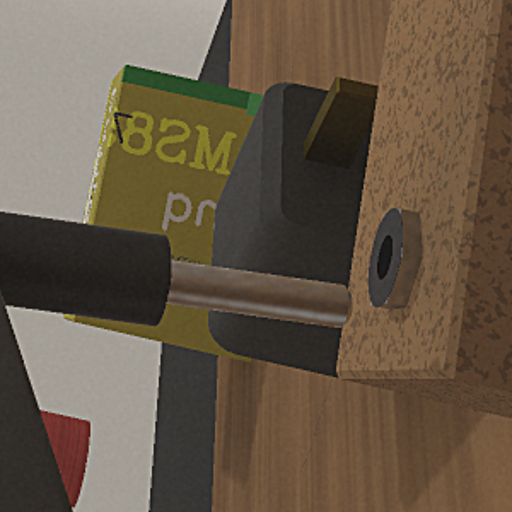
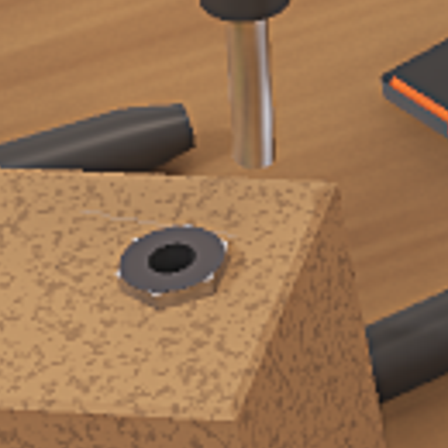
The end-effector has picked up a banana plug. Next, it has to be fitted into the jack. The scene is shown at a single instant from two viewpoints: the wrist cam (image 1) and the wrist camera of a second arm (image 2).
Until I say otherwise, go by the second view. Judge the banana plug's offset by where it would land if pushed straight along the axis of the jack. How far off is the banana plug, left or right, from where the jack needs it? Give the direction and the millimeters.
9 mm right

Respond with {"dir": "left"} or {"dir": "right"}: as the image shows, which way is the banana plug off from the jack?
{"dir": "right"}

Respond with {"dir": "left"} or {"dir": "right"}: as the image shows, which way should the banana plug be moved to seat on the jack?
{"dir": "left"}

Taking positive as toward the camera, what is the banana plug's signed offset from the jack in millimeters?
-5 mm

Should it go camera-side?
Yes.

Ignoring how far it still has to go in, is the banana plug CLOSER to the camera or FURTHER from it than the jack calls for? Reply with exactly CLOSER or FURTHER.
FURTHER

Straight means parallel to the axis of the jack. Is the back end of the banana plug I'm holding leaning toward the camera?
No.

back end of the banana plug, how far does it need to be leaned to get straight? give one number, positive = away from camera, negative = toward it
-2.5°

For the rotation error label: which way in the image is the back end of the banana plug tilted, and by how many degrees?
Right, 6.7°

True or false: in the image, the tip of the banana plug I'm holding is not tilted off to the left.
False
